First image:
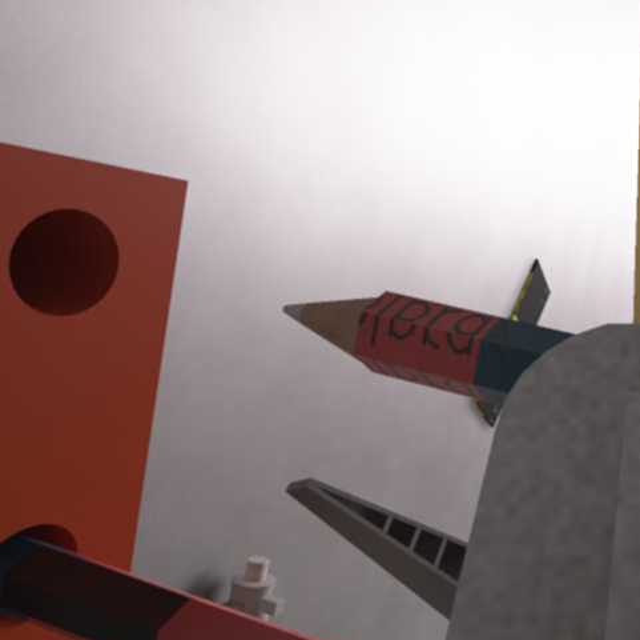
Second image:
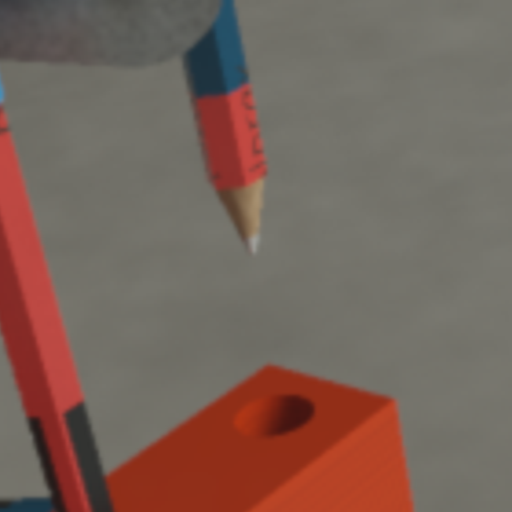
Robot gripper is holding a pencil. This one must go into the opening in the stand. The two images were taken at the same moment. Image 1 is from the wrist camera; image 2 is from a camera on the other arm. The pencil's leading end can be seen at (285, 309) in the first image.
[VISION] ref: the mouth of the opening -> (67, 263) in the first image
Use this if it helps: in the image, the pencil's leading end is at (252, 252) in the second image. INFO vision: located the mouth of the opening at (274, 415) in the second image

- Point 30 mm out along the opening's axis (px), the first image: (304, 321)
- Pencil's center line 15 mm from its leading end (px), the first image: (414, 340)
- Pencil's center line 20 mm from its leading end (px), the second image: (224, 113)
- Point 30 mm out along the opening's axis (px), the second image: (235, 226)
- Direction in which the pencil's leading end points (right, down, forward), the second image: [0.18, 0.87, 0.46]
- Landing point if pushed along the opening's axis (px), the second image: (286, 416)
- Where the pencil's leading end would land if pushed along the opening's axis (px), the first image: (85, 260)

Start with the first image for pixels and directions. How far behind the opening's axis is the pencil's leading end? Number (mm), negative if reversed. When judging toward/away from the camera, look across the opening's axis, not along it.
1.8

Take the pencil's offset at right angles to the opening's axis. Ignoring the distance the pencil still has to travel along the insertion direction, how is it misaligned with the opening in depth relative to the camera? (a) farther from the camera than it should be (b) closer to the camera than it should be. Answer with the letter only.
a

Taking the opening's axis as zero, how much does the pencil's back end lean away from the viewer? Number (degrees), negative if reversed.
0
